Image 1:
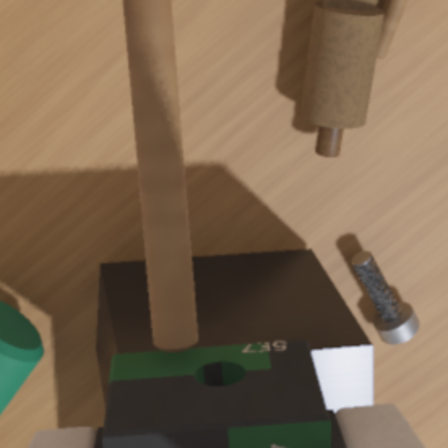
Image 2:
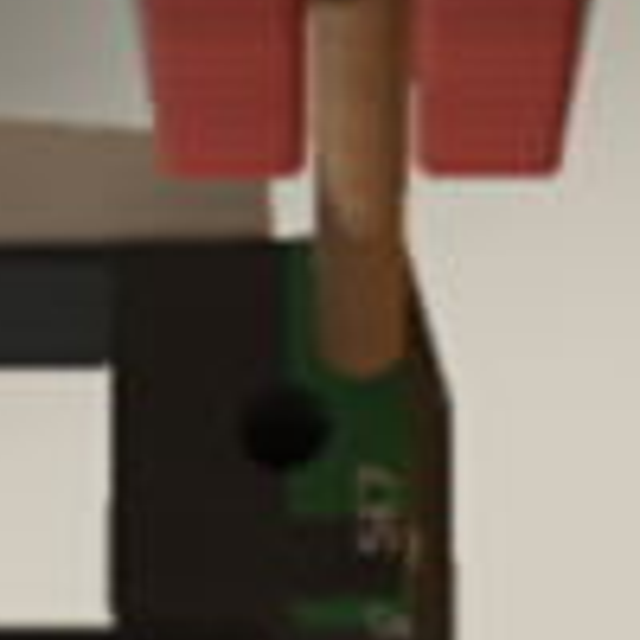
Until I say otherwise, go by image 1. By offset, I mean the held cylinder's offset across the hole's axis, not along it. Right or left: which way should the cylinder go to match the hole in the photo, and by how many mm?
Right, 4.4 mm

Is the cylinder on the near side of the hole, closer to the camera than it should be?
No

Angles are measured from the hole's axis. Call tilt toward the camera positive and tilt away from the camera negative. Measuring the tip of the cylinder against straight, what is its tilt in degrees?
+7°

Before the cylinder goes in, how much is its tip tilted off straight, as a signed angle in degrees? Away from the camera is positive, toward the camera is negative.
-7°

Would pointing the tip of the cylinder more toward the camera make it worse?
Yes
